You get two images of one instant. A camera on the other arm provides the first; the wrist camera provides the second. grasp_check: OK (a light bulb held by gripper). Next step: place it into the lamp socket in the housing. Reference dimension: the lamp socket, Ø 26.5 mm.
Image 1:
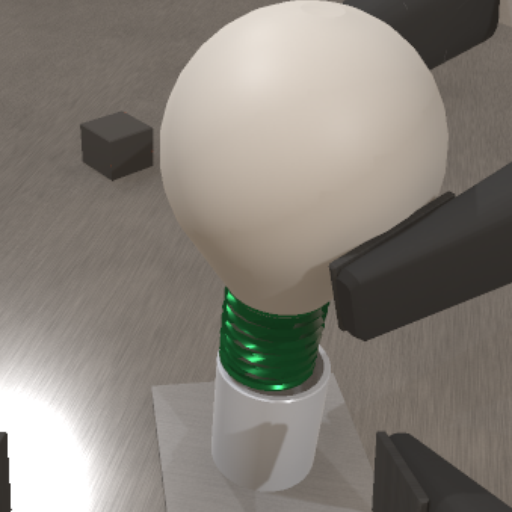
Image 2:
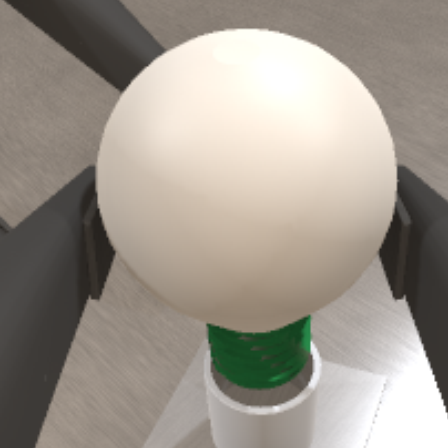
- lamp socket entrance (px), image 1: (273, 360)
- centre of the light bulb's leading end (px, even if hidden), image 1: (266, 358)
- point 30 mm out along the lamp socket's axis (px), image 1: (285, 268)
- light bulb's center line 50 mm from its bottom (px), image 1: (293, 193)
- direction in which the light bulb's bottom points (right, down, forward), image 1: [-0.05, 0.77, 0.64]
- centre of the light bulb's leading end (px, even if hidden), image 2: (260, 350)
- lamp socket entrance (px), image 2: (262, 364)
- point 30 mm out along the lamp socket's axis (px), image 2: (260, 291)
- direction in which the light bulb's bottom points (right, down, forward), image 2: [0.06, 0.86, 0.51]
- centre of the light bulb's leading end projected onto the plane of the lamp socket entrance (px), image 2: (260, 355)
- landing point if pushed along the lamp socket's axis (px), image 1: (265, 364)
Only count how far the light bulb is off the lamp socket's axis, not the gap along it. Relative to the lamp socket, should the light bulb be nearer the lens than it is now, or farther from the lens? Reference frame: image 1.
Farther
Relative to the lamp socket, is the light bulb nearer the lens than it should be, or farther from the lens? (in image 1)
Nearer
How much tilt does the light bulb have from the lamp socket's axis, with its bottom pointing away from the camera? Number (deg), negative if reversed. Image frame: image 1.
+1
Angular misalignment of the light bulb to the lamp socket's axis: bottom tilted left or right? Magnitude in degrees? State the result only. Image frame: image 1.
left, 2°
